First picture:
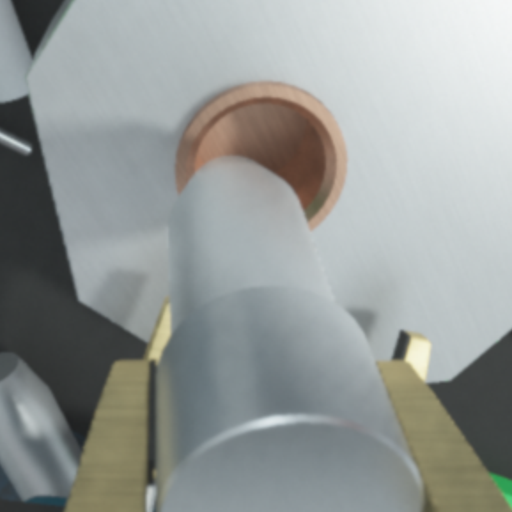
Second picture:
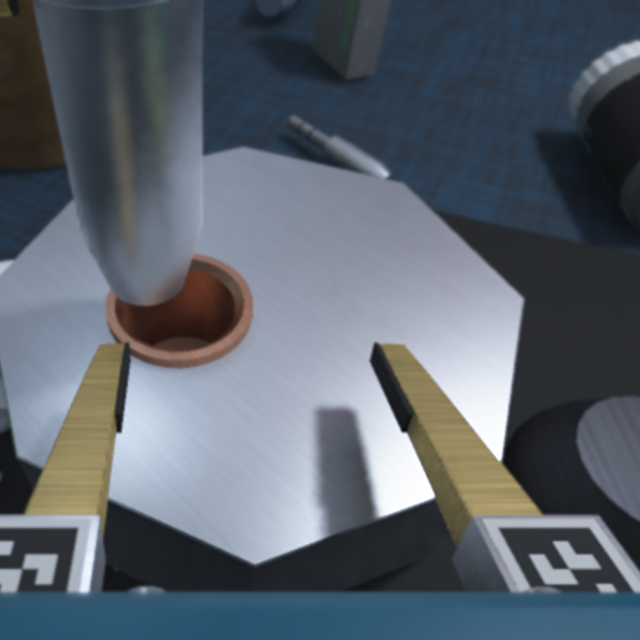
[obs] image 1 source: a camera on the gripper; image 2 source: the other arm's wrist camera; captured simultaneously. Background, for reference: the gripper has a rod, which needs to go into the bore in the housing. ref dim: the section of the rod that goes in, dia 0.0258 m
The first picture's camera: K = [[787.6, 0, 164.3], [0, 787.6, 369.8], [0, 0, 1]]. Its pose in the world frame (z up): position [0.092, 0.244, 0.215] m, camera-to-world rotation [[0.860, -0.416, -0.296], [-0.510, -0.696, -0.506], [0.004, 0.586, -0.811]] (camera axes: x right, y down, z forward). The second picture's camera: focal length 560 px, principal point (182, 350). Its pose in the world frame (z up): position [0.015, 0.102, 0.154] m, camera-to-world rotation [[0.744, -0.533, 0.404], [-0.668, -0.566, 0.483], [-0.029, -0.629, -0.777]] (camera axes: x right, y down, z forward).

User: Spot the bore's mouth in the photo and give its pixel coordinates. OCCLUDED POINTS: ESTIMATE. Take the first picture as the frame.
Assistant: (261, 173)
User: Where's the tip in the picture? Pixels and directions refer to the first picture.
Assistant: (229, 197)
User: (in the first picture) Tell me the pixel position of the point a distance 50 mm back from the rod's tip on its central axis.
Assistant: (254, 330)
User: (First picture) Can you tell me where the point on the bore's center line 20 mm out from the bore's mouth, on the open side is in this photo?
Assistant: (271, 212)
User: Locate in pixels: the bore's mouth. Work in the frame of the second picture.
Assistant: (179, 301)
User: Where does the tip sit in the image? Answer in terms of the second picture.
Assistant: (146, 278)
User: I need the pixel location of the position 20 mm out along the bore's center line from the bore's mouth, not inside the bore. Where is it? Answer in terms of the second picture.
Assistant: (176, 239)
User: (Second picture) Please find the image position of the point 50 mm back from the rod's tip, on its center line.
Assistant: (124, 56)
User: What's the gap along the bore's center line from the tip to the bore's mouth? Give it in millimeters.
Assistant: 10.6 mm
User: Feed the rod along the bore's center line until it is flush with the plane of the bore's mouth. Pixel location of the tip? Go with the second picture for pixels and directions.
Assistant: (150, 309)
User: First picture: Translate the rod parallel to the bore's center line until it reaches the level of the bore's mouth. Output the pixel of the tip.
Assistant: (225, 177)
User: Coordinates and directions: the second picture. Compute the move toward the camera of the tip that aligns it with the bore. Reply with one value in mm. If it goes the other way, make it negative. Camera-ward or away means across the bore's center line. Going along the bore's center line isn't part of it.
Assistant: -1.8
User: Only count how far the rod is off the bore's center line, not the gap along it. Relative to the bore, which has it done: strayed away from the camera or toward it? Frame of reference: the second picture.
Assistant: toward
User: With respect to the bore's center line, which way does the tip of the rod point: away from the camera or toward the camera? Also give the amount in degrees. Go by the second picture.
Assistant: 0 deg
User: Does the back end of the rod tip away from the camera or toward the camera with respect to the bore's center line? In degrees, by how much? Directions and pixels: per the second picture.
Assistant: 0 deg
